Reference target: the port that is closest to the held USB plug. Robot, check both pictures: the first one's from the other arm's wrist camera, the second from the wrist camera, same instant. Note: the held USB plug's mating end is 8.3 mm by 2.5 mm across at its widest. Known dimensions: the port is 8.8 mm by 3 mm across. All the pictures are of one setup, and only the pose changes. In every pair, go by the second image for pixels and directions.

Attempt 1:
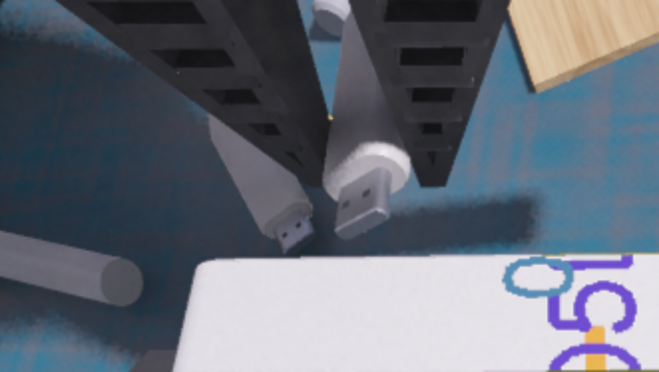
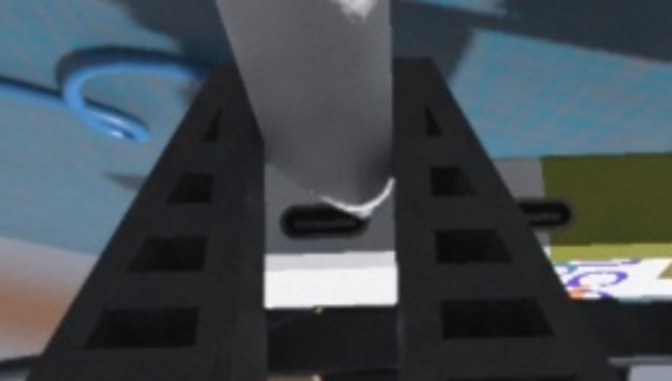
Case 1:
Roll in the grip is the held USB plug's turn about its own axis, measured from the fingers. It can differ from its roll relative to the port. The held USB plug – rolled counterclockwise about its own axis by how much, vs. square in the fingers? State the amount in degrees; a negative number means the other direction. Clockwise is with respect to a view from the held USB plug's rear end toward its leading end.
-31

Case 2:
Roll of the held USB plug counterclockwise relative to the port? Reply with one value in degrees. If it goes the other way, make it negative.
-31
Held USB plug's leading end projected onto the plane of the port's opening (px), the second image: [341, 220]
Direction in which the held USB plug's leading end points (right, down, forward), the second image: [0.02, 0.38, 0.93]

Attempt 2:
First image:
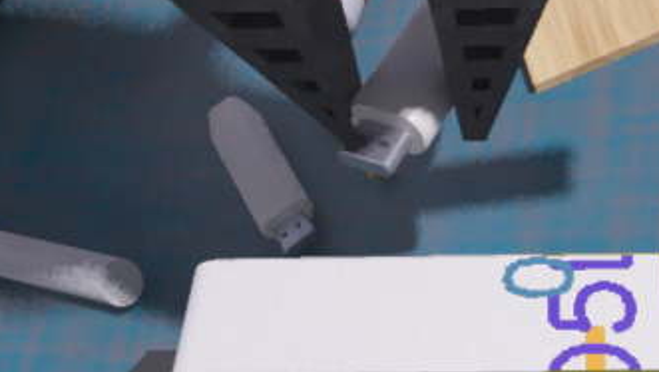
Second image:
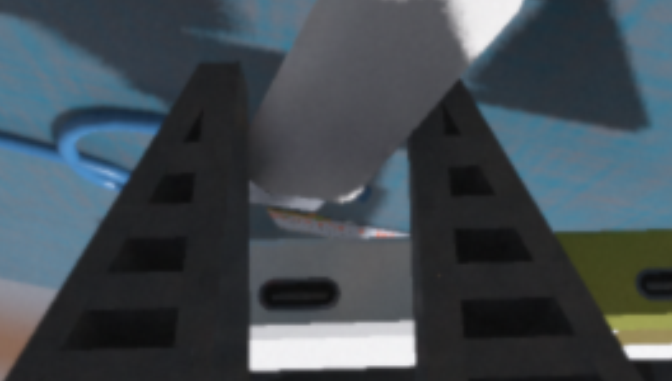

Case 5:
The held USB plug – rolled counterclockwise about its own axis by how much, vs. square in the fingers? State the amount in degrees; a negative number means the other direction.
0

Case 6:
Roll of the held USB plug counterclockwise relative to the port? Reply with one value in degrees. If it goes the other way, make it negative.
0

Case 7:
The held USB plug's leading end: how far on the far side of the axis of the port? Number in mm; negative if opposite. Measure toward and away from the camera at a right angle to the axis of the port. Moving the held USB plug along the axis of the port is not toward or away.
3
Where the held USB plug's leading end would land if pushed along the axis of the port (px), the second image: [299, 268]
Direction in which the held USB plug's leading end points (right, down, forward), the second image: [-0.37, 0.40, 0.84]

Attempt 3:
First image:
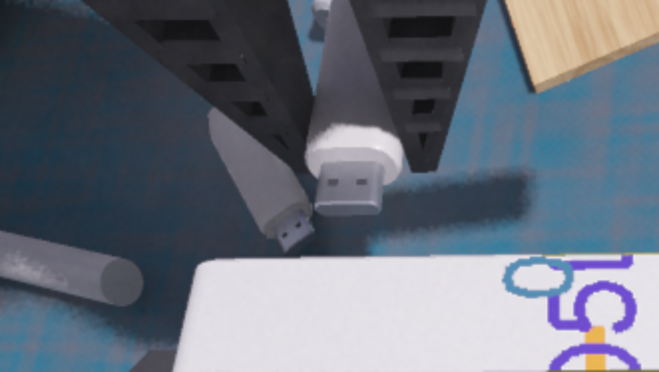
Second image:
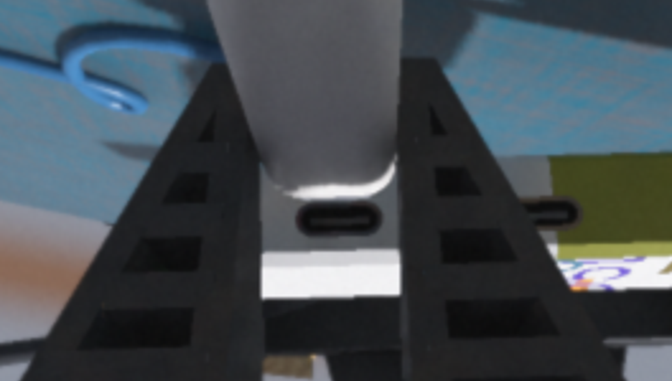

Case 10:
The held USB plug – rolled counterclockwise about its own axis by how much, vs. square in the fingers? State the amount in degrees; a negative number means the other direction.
0

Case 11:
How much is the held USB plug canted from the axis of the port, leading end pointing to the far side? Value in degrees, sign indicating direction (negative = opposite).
0

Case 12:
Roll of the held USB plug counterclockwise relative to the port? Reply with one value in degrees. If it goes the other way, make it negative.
0

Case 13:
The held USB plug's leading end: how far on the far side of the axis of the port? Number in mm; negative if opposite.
0
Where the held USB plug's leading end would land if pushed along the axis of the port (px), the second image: [338, 219]
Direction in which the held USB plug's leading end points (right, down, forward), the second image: [0.00, 0.33, 0.94]

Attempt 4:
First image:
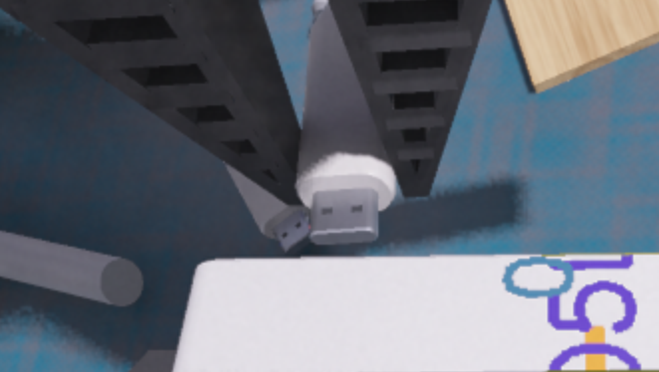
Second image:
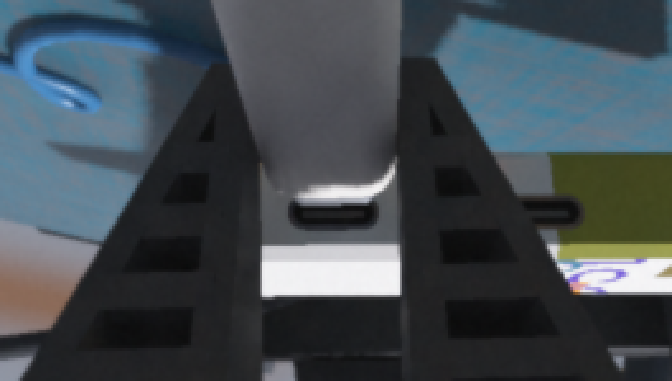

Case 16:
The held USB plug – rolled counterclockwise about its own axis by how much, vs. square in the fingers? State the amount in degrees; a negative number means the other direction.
0

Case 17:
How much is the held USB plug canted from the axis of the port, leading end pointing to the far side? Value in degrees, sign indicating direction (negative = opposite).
-1

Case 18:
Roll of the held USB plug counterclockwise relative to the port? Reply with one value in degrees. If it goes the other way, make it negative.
0

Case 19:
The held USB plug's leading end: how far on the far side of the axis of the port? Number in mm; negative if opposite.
0
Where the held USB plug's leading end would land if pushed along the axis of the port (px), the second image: [332, 212]
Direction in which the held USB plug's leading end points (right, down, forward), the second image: [0.00, 0.38, 0.93]
